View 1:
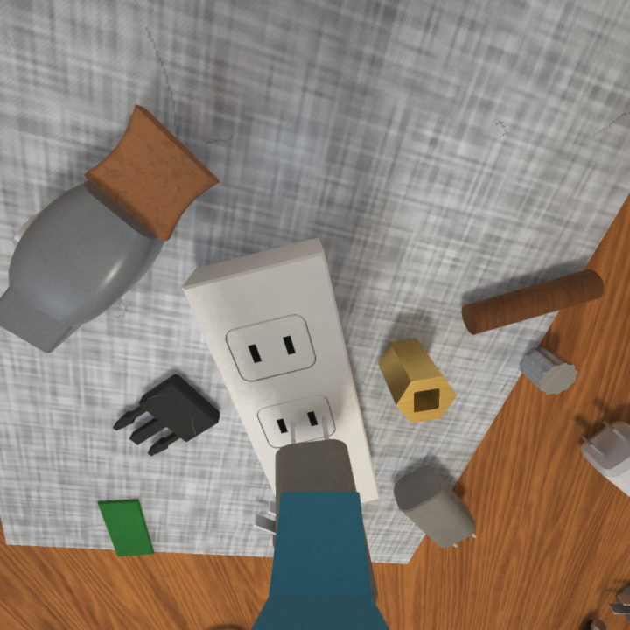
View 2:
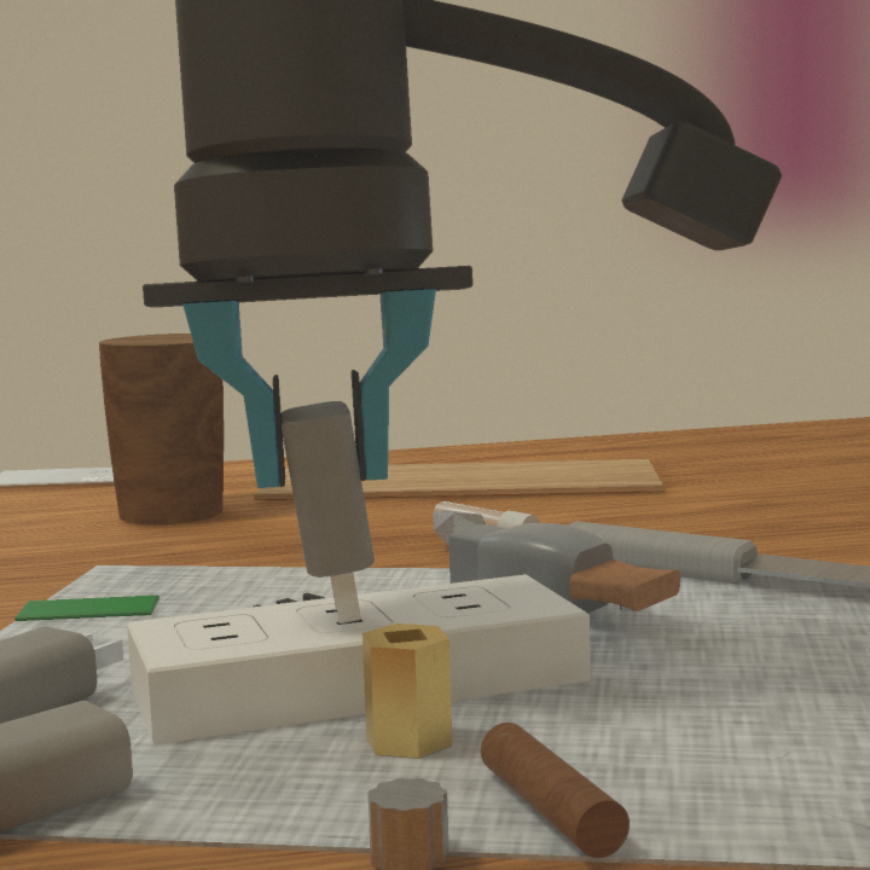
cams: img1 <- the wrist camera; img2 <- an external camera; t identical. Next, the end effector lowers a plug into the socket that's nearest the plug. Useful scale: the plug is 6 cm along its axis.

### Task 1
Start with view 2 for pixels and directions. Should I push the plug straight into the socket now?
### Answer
No. Tilt the plug's rear end 7° to the right, pivoting on its tip. Twist it 10° anticlockwise, as seen from its rear end. Shift the plug 1.3 mm to the left and 4.3 mm away from the viewer. Then push it straight in.

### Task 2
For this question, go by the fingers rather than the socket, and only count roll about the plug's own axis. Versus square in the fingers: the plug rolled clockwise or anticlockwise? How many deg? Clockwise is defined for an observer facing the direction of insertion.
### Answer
2° anticlockwise

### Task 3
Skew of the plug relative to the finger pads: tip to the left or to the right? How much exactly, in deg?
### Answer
6° right
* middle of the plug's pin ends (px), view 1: [308, 422]
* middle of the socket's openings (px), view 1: [297, 422]
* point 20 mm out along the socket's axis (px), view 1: [299, 462]
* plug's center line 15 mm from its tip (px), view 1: [311, 455]
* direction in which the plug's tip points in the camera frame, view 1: [-0.12, -0.55, 0.83]
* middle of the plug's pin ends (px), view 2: [348, 614]
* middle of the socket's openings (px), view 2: [343, 616]
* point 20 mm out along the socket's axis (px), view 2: [340, 548]
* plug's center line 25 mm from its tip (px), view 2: [334, 531]
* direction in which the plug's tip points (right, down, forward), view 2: [0.15, 0.97, 0.20]
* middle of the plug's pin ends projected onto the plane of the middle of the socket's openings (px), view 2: [348, 620]
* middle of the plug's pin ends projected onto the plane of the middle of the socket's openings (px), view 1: [307, 419]

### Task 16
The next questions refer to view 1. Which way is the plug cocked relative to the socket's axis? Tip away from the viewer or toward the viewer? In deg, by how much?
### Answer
7° toward

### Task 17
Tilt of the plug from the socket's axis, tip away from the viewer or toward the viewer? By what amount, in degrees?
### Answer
7° toward
